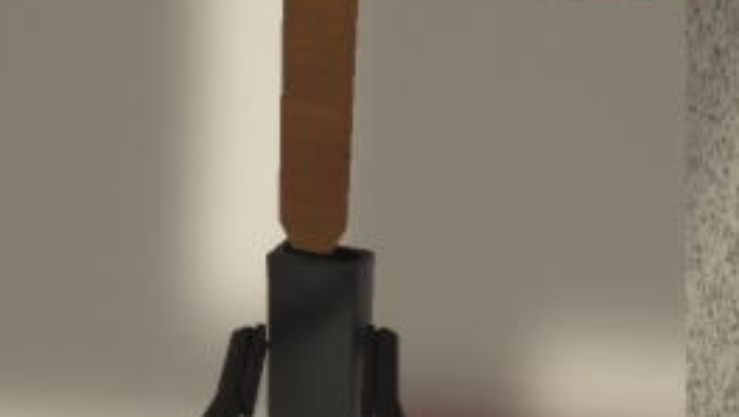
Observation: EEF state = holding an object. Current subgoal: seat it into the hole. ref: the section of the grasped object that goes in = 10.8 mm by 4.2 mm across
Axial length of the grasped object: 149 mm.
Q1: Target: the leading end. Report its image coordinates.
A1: (311, 248)

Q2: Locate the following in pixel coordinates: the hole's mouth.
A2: (321, 251)

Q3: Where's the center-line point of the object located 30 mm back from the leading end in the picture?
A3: (318, 48)

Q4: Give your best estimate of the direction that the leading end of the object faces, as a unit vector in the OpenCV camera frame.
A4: [-0.07, 0.90, 0.43]

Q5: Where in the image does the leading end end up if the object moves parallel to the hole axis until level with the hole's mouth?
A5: (311, 260)

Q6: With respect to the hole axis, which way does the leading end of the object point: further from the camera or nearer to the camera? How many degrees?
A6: 0°

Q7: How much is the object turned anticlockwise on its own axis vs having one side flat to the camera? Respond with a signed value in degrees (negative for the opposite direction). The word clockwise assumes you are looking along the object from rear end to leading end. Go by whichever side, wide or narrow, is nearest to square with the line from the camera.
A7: -23

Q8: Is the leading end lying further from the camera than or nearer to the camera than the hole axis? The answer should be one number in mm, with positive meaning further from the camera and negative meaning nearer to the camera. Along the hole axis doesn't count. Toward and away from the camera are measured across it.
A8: -3.4

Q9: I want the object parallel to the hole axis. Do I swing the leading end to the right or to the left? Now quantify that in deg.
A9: right, 1°
